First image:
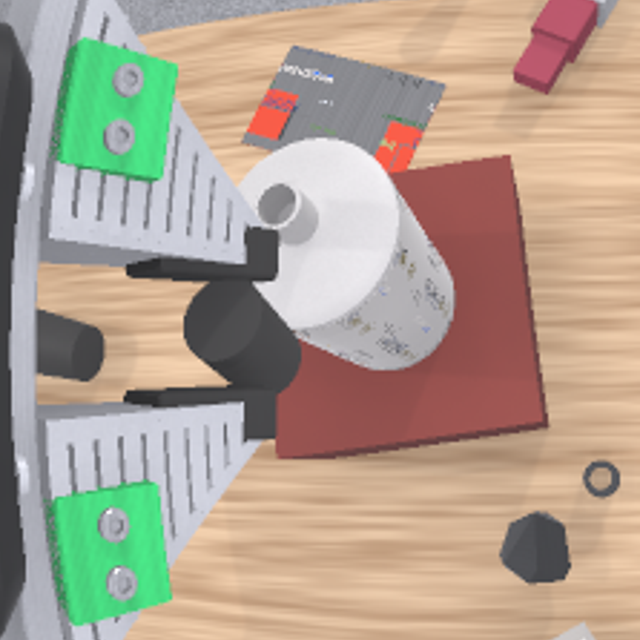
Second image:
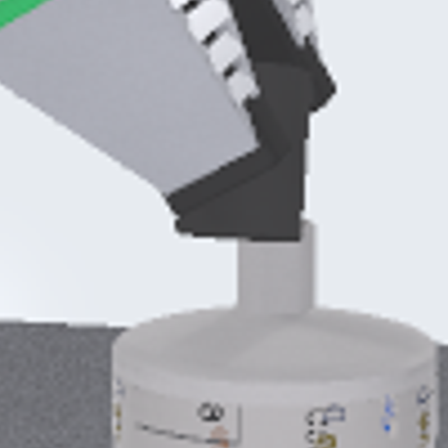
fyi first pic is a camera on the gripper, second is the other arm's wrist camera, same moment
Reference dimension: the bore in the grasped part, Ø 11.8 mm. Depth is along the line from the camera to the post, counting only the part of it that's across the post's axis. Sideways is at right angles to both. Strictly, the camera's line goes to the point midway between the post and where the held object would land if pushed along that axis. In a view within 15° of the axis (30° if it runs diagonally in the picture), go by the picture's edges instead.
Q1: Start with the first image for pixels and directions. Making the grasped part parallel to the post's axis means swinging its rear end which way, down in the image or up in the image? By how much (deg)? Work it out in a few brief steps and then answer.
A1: Leading end at [265, 360]
20 mm back along its center line: [222, 318]
If it were straight, that would be at [218, 344]
The difference has a component of 24.1 px up in the image
At about 5.98 px/mm, that's 24.1 / 5.98 = 4.0 mm
Its rear end leans asin(4.0 / 20) = 12° that way, so its leading end points down in the image
Final answer: 12 degrees down
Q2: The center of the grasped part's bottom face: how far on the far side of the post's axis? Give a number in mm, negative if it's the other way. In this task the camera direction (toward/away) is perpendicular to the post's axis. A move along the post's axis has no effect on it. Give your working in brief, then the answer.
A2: The first image: leading end at [265, 360], post at [276, 204]
The second image: leading end at [238, 237], post at [276, 223]
Let g be the gap along the axis, d the offset away from the first image's camera, and s the offset downward in the first image
s ≈ 27.4 mm
In the first image it looks -17.1 mm out along the axis: 0.52 g + 0.84 d - 0.15 s = -17.1
In the second image it looks -1.7 mm out along the axis: 0.99 g + 0.11 d - 0.12 s = -1.7
Solving: g = 3.6 mm, d = -17.7 mm
Final answer: -17.7
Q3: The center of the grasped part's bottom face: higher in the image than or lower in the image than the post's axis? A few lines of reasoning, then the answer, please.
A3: Leading end at [265, 360], post at [276, 204]
Gap along the axis ≈ 3.6 mm
Pushed straight on, it lands at [273, 363]
Its miss has a component of 137.5 px down in the image
Scale that way ≈ 5.02 px/mm
Offset = 137.5 / 5.02 = 27.4 mm
Final answer: lower
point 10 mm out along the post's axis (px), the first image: [257, 187]
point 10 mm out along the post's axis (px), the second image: [276, 151]
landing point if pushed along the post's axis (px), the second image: [238, 266]
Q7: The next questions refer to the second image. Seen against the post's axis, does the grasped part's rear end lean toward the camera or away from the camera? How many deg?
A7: 13 degrees away
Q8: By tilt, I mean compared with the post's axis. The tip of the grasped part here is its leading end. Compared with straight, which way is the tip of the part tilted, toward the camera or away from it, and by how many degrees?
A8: Toward the camera, 13°
